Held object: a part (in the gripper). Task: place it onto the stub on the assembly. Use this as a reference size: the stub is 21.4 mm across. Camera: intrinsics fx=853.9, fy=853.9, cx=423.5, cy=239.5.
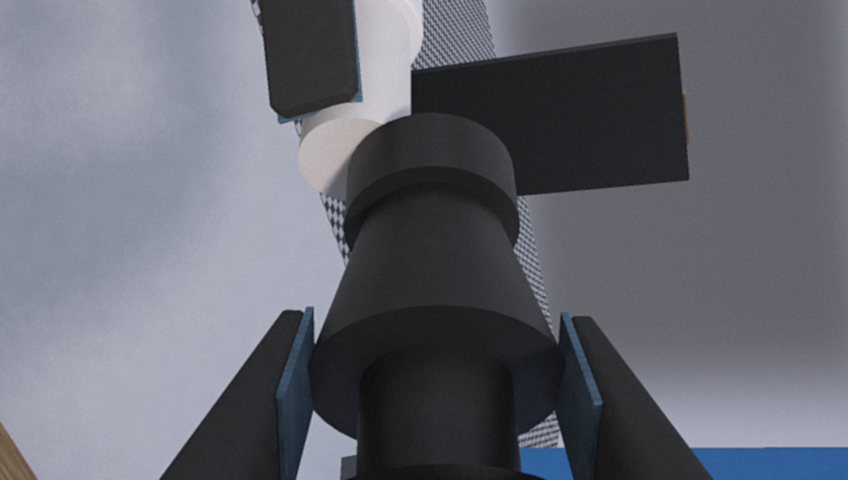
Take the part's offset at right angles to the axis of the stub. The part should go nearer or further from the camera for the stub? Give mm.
Nearer, 3.5 mm.
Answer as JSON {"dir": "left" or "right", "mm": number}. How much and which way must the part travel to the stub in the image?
{"dir": "left", "mm": 14.6}
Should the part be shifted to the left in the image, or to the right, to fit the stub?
It should be shifted to the left.
